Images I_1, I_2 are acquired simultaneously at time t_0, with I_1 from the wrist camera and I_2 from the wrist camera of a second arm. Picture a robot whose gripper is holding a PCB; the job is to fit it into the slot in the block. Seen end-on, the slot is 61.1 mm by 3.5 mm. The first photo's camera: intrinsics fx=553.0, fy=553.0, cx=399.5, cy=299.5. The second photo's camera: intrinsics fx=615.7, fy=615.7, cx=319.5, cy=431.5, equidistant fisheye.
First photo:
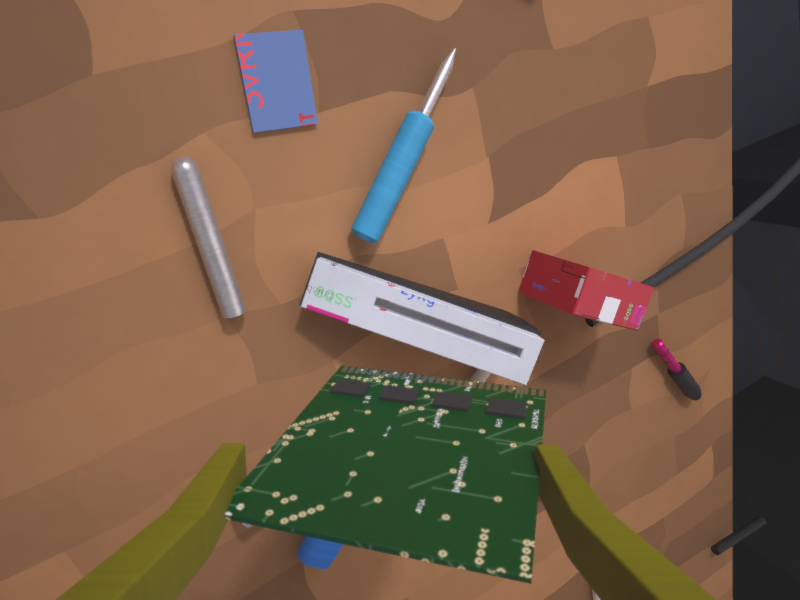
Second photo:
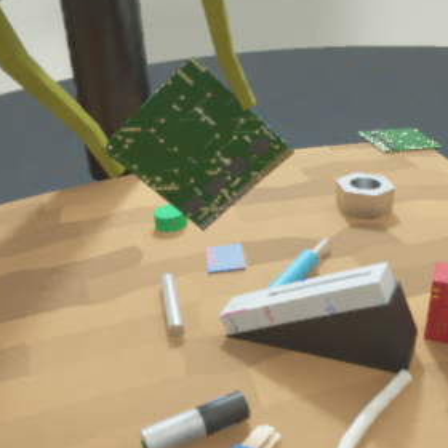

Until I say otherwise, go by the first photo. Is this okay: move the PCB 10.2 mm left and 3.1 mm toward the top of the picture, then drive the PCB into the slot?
No. That move goes the wrong way. Swing the PCB's rear end 18 degrees right and 11 degrees toward the top of the picture, pivoting on its leading end. Turn it 19 degrees clockwise, as seen from its rear end. Shift the PCB 10.2 mm right and 3.1 mm toward the top of the picture. Then slide it straight in.
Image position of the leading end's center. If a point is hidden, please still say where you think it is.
x=438, y=379
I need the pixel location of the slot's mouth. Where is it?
x=449, y=328
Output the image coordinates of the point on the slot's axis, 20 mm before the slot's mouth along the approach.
x=456, y=339
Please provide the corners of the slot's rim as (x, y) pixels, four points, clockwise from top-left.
x=376, y=297, x=523, y=349, x=519, y=357, x=373, y=306
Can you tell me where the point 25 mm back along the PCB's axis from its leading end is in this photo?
x=417, y=426
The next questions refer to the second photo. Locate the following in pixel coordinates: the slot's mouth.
x=316, y=284
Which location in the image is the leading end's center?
x=247, y=192
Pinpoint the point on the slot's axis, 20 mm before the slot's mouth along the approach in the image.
x=300, y=250
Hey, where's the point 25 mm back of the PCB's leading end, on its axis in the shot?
x=209, y=158
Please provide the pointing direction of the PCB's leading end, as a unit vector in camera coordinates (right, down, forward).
[0.64, 0.46, 0.62]
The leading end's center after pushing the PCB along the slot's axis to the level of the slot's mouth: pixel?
x=297, y=293
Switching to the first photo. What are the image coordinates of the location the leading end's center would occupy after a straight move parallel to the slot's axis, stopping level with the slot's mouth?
x=422, y=336
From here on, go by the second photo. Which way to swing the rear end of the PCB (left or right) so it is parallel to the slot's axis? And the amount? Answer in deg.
20 degrees right
